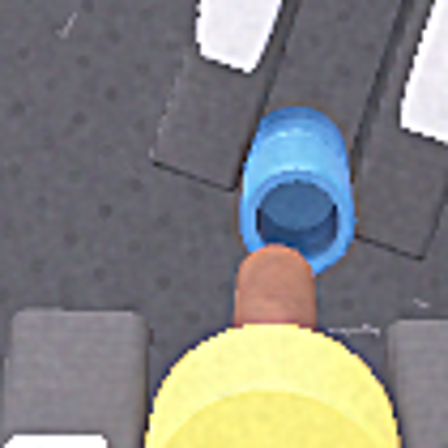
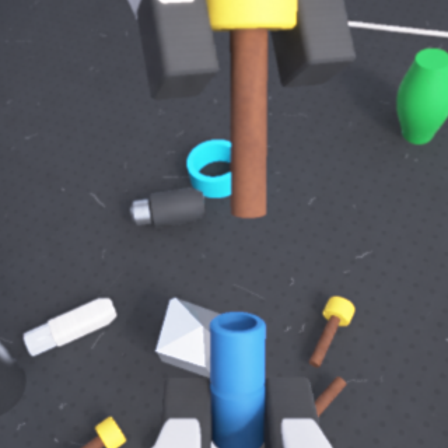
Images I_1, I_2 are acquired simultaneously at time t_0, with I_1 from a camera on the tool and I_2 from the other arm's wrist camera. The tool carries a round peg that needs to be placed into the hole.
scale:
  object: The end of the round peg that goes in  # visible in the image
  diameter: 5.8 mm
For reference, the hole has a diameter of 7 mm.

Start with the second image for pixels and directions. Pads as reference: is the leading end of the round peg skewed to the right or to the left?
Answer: Left
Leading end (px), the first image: [276, 284]
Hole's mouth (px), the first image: [297, 221]
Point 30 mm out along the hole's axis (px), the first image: [299, 345]
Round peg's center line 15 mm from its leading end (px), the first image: [274, 356]
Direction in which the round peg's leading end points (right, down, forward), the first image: [0.09, -0.06, 0.99]
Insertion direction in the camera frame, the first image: [0.09, -0.06, 0.99]
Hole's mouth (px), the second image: [237, 322]
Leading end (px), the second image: [248, 213]
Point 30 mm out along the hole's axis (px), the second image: [236, 149]
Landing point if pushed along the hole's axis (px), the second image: [247, 322]
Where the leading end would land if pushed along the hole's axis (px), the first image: [277, 211]
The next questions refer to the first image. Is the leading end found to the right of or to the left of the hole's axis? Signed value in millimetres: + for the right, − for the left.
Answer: -1.7
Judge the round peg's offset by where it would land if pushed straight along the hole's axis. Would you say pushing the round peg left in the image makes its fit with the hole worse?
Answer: Yes
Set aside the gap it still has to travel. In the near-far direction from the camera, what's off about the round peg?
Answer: It's too near the camera.
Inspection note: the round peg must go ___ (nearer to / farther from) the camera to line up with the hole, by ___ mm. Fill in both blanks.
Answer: Farther from, 0.8 mm
